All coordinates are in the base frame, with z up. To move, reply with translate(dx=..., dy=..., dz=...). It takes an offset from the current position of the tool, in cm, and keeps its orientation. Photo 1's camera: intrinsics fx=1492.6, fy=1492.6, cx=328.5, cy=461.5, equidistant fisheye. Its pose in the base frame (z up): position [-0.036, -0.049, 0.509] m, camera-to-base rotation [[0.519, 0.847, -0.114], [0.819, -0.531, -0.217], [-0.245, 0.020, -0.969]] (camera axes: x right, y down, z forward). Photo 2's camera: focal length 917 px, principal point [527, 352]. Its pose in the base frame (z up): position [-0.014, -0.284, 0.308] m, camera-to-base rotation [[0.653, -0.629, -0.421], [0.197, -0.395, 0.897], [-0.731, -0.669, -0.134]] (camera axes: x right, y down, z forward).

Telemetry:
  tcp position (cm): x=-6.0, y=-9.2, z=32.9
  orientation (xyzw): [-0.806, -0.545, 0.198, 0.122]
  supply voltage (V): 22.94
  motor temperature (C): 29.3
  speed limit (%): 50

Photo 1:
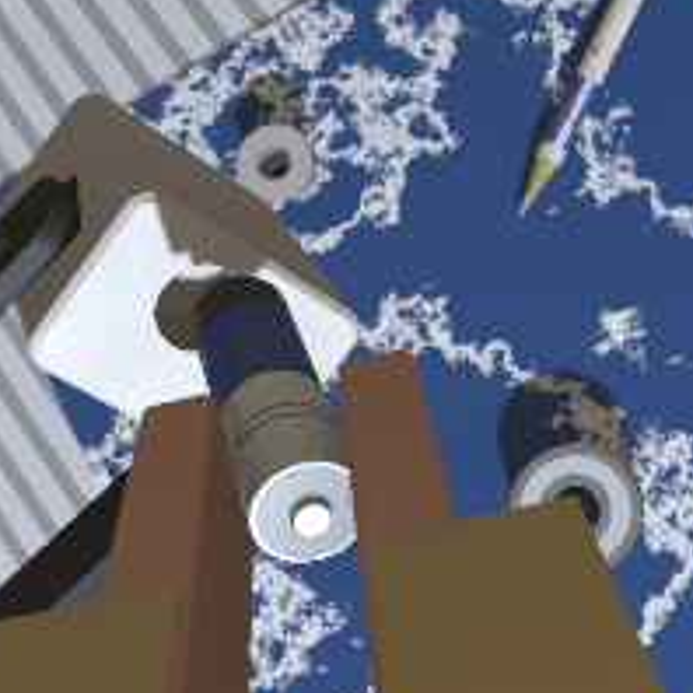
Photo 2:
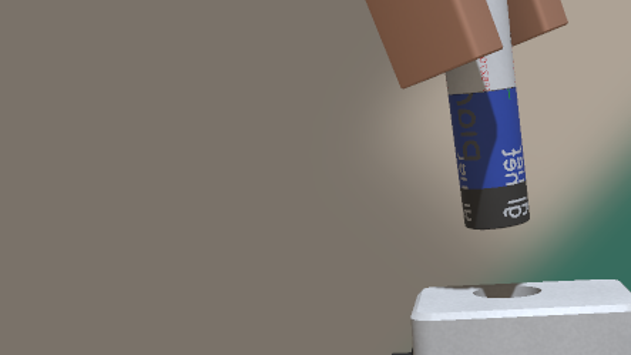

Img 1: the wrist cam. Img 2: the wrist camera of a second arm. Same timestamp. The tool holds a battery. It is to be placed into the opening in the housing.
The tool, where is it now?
x=-6.0, y=-9.2, z=32.9
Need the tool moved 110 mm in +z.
translate(dx=0.0, dy=0.0, dz=11.0)
